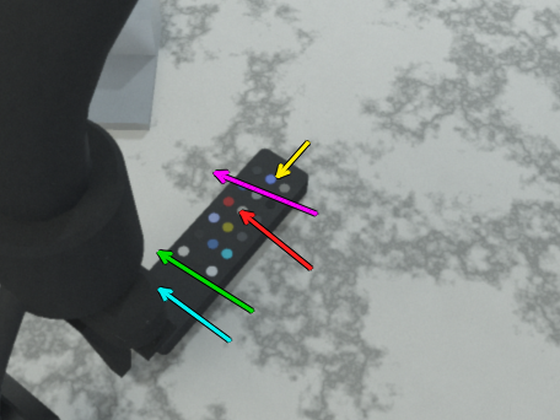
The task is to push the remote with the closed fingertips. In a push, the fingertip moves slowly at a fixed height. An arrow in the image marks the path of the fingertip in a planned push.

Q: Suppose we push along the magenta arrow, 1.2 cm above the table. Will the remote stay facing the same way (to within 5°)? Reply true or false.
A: false
